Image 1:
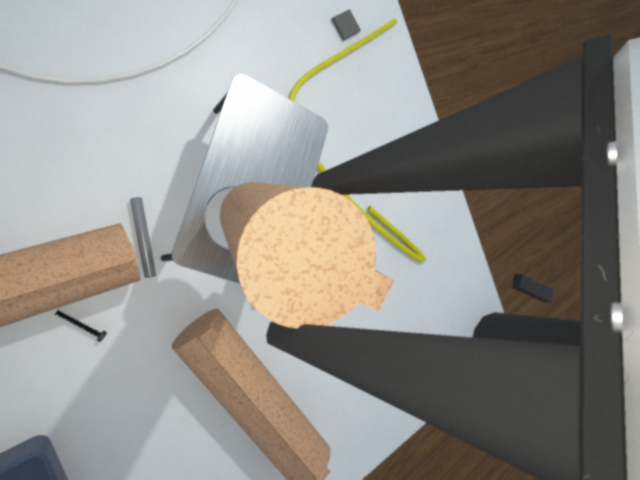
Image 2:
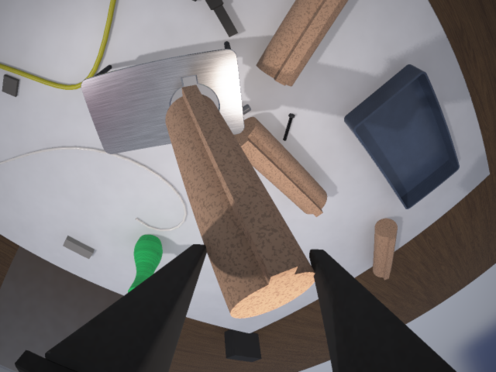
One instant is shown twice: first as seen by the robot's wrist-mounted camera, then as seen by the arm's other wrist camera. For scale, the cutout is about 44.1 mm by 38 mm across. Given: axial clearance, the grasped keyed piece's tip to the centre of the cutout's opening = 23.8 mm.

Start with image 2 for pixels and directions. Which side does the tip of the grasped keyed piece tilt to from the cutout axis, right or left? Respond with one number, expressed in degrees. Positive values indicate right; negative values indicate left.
-18

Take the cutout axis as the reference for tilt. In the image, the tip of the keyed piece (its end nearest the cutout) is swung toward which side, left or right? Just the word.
left

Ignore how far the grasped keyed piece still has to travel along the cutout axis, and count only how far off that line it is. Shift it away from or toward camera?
Away

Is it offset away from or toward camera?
Toward

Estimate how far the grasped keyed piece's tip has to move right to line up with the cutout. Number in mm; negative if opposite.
0.7

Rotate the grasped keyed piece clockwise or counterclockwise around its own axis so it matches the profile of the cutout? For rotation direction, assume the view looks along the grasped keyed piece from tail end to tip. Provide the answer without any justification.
Counterclockwise

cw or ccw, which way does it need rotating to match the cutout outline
ccw

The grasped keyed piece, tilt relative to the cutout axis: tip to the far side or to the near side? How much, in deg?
4° to the near side

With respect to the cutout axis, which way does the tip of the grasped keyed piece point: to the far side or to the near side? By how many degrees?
4° to the near side
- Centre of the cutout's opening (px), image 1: (237, 218)
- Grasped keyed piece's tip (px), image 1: (254, 215)
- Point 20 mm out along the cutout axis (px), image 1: (248, 214)
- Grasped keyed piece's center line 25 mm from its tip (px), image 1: (259, 219)
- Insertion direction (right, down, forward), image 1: [-0.50, 0.07, 0.86]
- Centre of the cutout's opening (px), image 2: (194, 107)
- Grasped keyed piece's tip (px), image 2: (191, 117)
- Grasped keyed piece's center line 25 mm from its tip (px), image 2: (200, 137)
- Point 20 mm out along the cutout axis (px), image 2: (192, 117)
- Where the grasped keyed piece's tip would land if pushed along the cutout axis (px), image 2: (194, 104)
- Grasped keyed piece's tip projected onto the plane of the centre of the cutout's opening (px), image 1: (240, 219)

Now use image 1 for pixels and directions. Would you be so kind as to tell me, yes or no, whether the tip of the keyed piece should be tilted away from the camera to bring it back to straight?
No

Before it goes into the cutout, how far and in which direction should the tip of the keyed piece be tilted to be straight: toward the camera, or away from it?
17° toward the camera
